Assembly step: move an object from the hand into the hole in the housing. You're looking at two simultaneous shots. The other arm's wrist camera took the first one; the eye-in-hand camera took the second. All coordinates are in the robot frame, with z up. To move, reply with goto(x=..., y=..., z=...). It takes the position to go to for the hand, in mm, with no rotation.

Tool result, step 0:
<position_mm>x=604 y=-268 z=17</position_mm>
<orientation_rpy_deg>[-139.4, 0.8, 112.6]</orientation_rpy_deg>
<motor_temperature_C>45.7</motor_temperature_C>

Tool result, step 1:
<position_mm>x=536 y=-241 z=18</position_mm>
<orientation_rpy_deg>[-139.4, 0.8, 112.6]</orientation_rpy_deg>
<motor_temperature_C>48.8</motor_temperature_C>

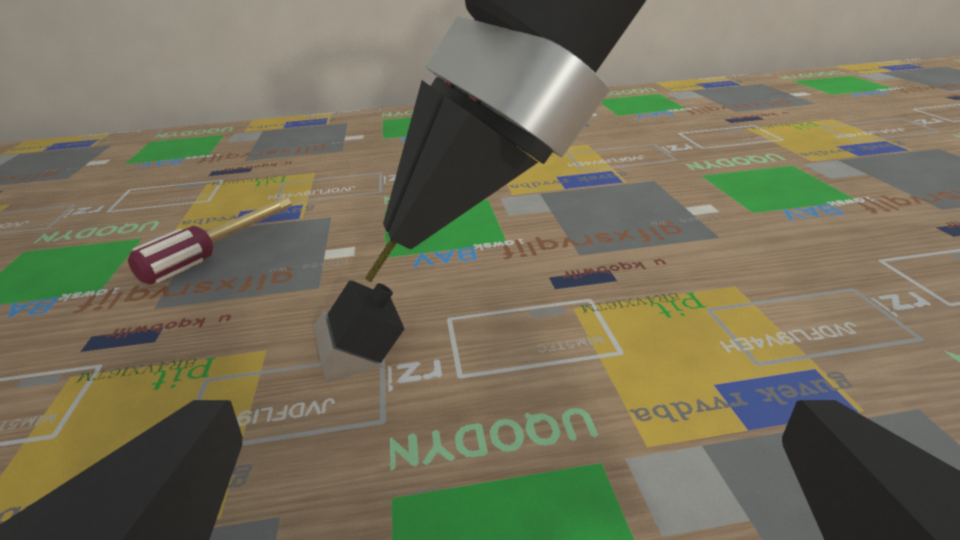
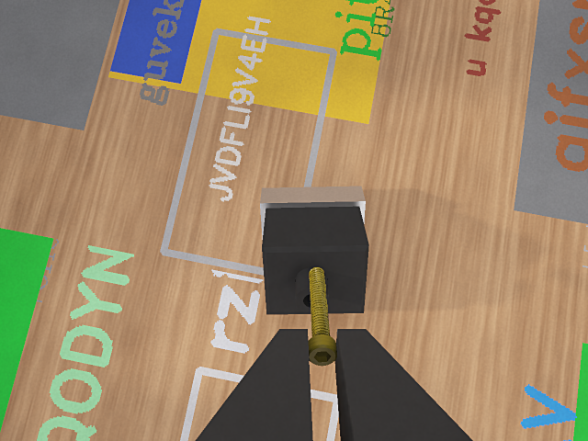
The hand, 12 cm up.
goto(x=536, y=-241, z=138)
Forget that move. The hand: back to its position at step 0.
goto(x=604, y=-268, z=17)
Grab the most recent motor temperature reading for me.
48.8 C
